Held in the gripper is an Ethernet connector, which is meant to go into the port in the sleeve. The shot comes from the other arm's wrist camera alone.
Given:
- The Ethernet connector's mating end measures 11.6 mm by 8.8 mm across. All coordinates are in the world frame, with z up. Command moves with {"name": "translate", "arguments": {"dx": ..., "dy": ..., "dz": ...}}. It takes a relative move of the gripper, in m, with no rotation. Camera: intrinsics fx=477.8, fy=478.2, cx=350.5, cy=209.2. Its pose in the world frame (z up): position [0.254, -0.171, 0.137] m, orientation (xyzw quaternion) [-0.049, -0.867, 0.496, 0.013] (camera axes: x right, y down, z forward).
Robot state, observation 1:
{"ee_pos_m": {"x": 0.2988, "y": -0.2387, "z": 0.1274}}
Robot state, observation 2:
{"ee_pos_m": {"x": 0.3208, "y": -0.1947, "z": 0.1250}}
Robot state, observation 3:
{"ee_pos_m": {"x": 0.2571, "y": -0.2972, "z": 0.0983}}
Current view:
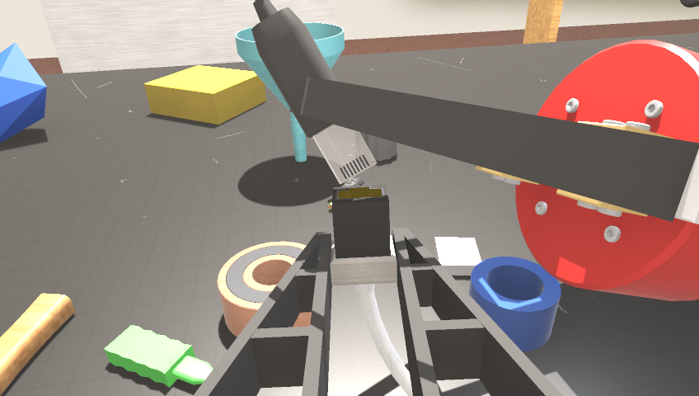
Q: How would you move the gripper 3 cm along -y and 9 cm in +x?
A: {"name": "translate", "arguments": {"dx": 0.0900, "dy": -0.0300, "dz": 0.0000}}

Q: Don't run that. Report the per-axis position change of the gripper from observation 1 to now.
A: {"x": -0.0417, "y": -0.0585, "z": -0.0291}

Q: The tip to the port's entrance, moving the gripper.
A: {"name": "translate", "arguments": {"dx": 0.0000, "dy": 0.0027, "dz": -0.0051}}
